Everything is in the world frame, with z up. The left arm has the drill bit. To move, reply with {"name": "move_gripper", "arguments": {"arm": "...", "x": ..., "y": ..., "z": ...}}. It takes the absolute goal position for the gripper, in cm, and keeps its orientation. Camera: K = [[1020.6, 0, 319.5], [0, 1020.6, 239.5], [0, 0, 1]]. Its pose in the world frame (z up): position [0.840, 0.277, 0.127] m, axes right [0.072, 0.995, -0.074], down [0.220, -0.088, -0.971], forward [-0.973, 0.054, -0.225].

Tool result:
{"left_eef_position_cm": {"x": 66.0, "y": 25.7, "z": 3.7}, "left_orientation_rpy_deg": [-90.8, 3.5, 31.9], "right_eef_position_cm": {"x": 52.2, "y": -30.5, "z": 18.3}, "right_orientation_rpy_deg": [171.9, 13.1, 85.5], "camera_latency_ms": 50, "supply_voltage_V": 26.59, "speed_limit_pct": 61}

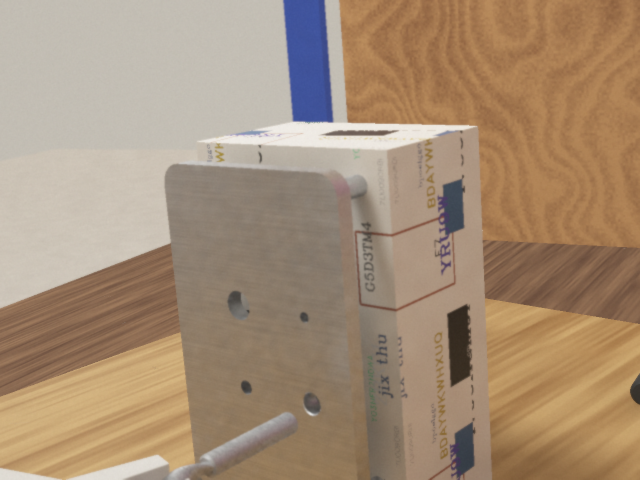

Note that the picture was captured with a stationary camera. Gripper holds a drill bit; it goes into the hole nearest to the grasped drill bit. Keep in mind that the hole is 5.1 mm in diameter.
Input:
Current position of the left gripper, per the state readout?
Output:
{"x": 66.0, "y": 25.7, "z": 3.7}

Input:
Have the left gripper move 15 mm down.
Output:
{"name": "move_gripper", "arguments": {"arm": "left", "x": 66.0, "y": 25.7, "z": 2.2}}
